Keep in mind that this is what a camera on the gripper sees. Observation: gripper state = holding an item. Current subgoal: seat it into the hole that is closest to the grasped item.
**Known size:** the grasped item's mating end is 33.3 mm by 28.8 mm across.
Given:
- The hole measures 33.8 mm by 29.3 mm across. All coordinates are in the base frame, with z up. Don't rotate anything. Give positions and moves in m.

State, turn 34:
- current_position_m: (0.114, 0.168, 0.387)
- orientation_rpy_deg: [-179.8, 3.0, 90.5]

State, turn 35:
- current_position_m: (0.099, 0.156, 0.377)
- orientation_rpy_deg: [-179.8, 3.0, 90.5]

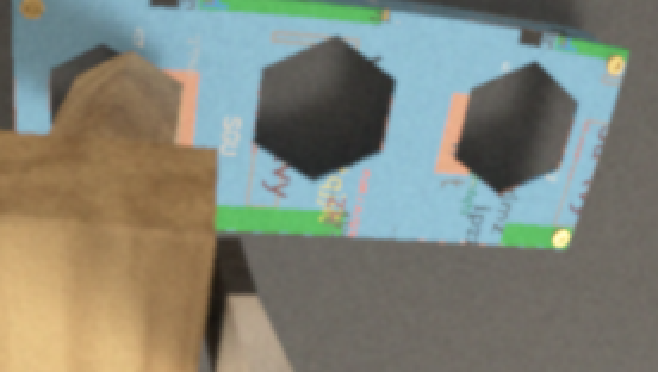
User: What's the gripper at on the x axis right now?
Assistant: 0.099
